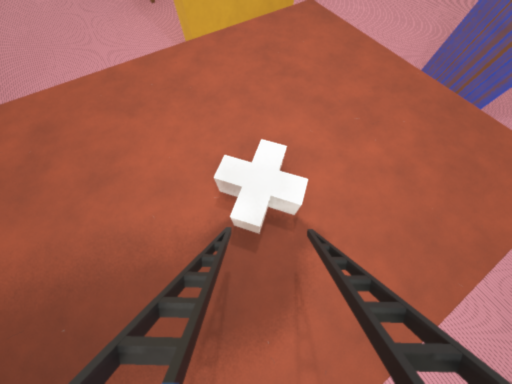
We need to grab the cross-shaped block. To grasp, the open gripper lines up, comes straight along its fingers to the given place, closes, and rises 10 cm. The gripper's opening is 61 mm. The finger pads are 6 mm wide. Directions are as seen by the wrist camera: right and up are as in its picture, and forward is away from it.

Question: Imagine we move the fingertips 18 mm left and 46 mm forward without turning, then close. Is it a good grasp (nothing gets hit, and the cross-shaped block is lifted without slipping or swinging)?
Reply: Yes

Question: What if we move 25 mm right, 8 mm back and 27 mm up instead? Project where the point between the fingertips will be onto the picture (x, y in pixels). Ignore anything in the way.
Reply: [302, 198]

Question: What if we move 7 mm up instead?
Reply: [269, 222]

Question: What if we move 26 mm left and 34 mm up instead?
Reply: [236, 188]

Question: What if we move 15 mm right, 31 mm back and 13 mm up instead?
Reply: [295, 220]
